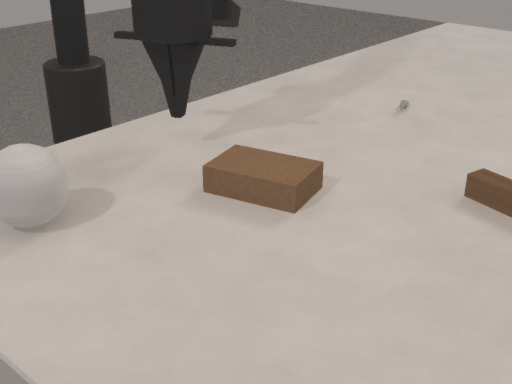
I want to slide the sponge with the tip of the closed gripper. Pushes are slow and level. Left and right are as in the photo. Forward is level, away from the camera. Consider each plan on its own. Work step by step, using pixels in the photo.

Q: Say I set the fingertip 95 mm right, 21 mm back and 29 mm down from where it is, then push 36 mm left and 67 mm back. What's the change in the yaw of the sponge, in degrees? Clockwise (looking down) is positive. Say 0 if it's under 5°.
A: Center of mass: (263, 176)
Path: (269, 149) to (232, 175)
Looking along the push, its line passes 31 mm right of the center of mass.
Pushing on the right turns it counterclockwise.
Answer: -32

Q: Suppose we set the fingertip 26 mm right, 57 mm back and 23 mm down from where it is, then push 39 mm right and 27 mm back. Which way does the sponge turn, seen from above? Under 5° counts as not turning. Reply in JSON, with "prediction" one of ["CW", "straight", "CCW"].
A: Center of mass: (263, 176)
Path: (199, 157) to (238, 168)
The line of the push goes through the center of mass.
That leaves almost no lever to turn it.
Answer: {"prediction": "straight"}

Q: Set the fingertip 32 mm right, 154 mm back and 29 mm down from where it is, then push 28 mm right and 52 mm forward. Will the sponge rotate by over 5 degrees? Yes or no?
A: Center of mass: (263, 176)
Path: (198, 208) to (233, 182)
Looking along the push, its line passes 23 mm left of the center of mass.
Pushing on the left turns it clockwise.
Answer: Yes
